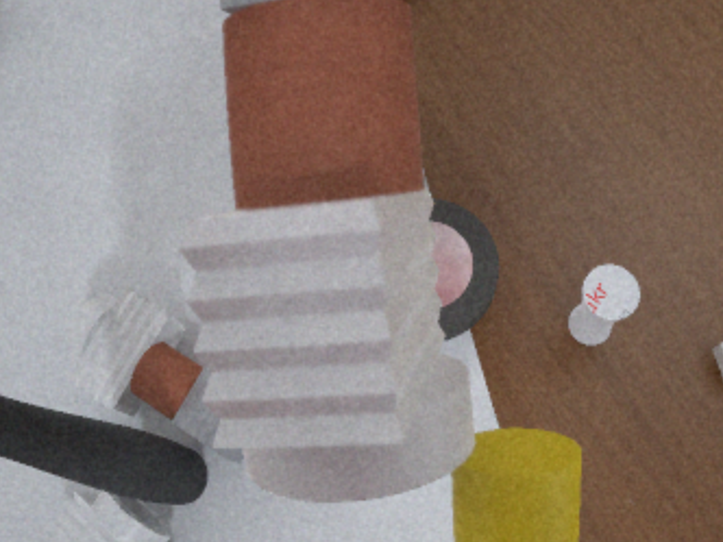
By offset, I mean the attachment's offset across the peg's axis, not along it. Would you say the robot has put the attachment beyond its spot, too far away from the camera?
No

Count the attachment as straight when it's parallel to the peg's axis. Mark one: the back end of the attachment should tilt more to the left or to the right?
right

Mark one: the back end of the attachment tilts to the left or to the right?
left

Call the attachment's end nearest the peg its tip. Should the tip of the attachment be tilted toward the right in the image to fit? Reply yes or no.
no

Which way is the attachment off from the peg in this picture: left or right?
left
